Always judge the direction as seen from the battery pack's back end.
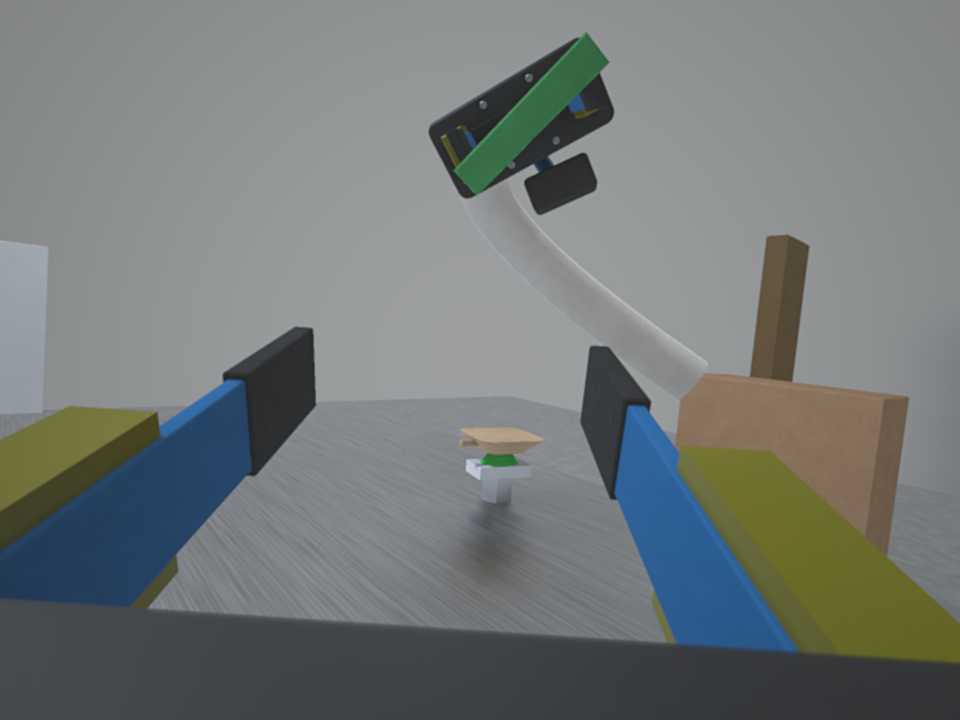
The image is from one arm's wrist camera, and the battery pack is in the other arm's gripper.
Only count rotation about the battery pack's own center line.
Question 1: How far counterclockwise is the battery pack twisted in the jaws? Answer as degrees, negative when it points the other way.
-16
